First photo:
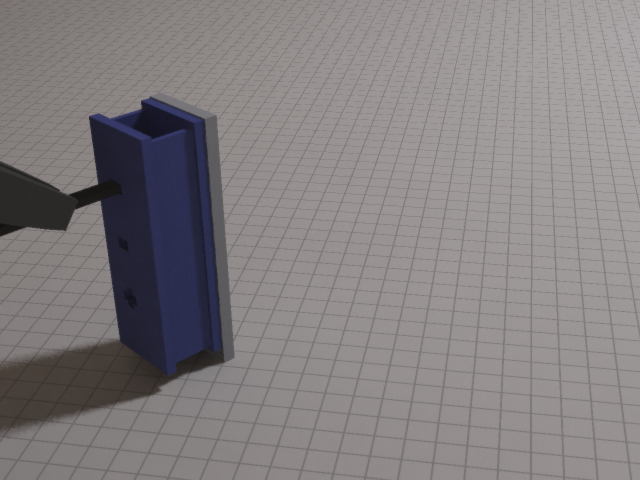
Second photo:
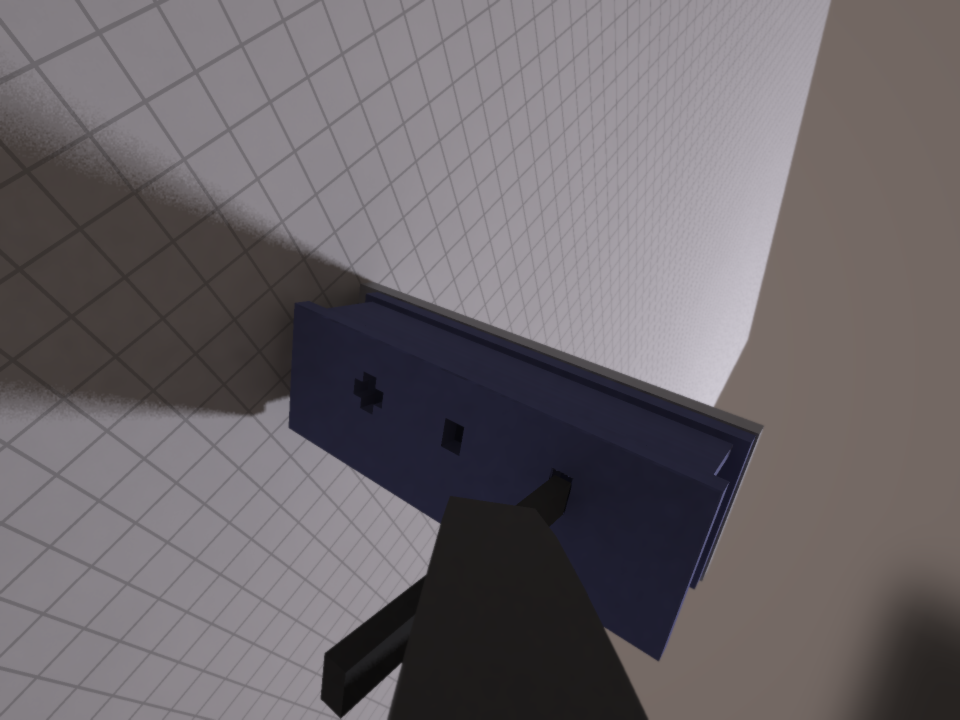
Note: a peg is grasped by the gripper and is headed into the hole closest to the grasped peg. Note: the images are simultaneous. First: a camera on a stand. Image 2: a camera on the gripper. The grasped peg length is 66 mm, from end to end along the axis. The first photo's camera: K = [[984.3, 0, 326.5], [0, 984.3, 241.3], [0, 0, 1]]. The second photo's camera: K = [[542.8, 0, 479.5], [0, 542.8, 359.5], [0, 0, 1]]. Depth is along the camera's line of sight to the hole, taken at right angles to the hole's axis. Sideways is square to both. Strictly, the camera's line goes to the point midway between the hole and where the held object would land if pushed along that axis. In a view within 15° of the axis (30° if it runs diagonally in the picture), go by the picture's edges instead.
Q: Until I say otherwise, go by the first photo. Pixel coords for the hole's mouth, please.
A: (115, 186)

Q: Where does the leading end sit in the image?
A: (115, 186)

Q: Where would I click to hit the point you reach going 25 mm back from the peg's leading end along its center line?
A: (70, 202)

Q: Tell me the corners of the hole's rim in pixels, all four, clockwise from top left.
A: (109, 179), (120, 185), (121, 194), (110, 188)

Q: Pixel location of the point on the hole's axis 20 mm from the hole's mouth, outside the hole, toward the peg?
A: (79, 199)

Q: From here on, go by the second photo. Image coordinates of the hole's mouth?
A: (557, 491)

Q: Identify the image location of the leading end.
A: (558, 494)

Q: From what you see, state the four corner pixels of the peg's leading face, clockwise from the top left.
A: (554, 474), (571, 482), (562, 514), (547, 506)

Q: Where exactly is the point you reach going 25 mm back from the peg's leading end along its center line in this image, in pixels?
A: (498, 545)

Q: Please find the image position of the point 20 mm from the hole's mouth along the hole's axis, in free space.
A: (511, 530)

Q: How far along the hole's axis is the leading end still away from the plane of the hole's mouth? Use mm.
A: 0.2 mm

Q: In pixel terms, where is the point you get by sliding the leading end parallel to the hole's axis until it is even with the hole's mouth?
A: (559, 494)

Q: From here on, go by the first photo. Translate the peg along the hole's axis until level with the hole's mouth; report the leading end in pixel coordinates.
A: (116, 186)

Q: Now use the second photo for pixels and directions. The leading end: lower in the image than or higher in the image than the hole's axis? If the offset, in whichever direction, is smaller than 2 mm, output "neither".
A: neither

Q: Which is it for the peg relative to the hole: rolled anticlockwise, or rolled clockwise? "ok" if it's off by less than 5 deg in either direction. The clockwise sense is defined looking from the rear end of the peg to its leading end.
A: ok

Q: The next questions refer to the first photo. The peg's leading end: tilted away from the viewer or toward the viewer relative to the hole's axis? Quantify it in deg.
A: 0 deg

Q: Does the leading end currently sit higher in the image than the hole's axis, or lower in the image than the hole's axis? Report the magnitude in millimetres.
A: 0.2 mm higher
